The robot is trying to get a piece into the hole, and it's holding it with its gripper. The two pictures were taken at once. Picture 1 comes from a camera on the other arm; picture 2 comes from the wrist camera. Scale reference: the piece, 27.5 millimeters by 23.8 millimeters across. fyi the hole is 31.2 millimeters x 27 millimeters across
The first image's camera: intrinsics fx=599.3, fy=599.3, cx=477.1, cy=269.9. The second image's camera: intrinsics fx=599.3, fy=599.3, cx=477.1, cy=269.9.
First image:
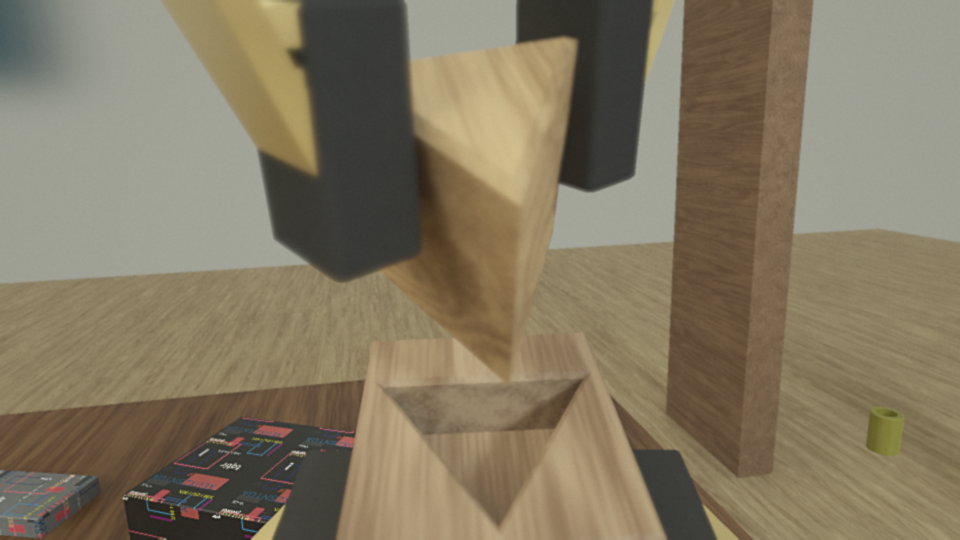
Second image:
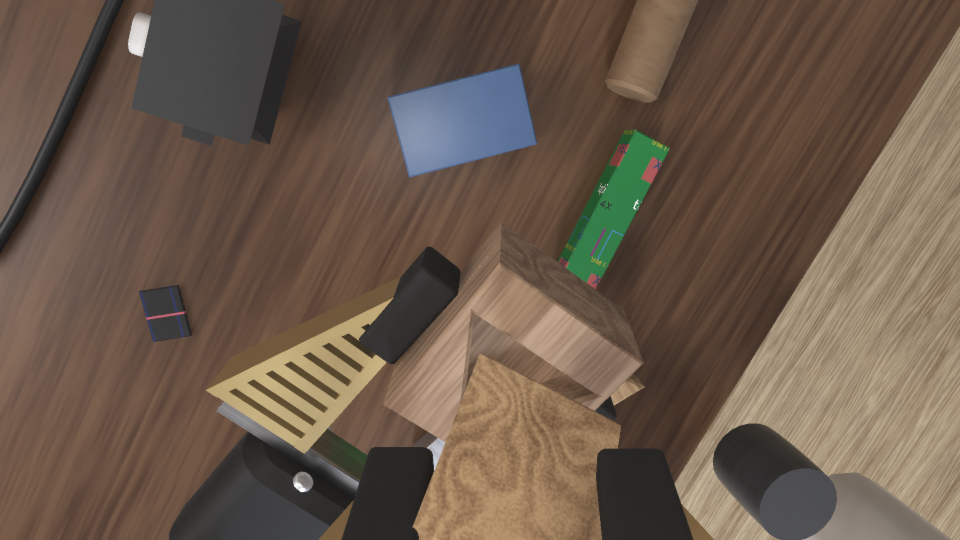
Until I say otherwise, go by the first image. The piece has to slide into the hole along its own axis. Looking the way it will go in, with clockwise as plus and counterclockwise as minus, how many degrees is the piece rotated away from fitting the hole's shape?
-11°
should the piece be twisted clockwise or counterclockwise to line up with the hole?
clockwise
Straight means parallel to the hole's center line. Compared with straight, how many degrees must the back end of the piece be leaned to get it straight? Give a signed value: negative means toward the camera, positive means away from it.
+23°
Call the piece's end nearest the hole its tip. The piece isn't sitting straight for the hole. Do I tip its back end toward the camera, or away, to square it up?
Away
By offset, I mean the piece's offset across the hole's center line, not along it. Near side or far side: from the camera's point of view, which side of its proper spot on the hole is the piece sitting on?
Far side
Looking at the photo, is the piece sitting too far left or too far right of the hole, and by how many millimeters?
Too far left, 1 mm
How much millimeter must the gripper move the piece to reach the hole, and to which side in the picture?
1 mm to the right
